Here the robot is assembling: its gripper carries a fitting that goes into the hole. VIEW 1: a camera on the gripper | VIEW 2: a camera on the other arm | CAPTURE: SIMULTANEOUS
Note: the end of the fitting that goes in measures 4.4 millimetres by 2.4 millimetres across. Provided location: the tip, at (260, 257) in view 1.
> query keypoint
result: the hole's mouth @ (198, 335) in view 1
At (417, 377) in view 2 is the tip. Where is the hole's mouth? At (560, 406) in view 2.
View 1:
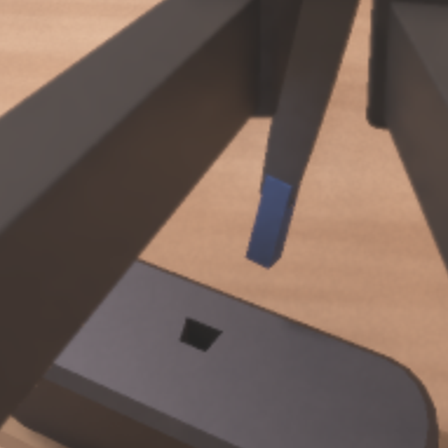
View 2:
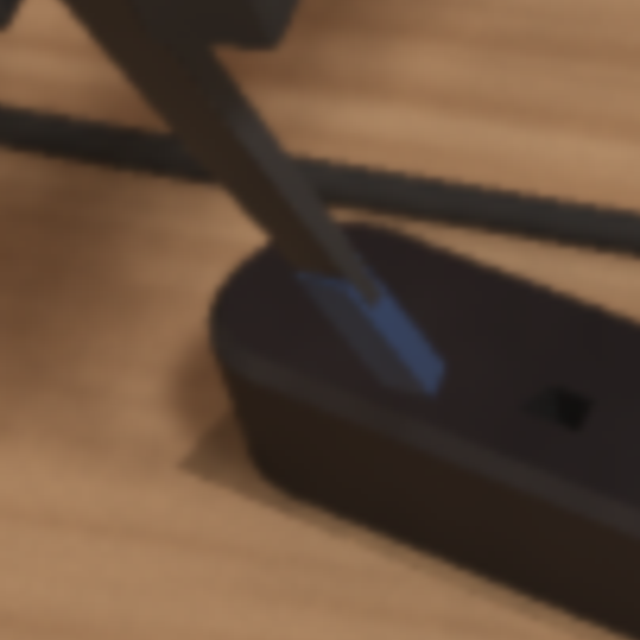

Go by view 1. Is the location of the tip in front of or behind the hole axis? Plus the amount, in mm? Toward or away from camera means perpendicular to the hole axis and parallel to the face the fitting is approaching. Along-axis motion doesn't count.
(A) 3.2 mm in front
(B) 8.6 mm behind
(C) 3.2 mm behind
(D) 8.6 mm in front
C

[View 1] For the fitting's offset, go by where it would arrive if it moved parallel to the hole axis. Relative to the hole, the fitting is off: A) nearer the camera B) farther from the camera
B

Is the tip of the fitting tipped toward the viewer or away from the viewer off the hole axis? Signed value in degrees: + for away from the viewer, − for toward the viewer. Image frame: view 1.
-6.2

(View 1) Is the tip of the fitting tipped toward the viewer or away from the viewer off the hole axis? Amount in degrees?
toward, 6.2 degrees

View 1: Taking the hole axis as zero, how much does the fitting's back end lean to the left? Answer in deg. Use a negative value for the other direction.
-15.8

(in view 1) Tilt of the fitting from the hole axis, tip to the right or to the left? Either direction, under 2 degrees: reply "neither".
left

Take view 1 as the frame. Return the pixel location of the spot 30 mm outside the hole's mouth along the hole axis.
(178, 148)

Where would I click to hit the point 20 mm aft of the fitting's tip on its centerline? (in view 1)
(297, 117)

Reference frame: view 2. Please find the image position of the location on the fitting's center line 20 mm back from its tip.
(265, 185)

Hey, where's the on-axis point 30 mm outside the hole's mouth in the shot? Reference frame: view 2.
(480, 59)

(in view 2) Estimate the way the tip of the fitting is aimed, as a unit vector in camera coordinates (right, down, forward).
[0.35, 0.51, 0.78]

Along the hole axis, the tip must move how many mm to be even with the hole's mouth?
7.0 mm

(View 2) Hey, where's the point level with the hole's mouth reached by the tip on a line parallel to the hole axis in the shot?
(438, 451)

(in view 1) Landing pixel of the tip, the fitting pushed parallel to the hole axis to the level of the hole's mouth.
(263, 296)
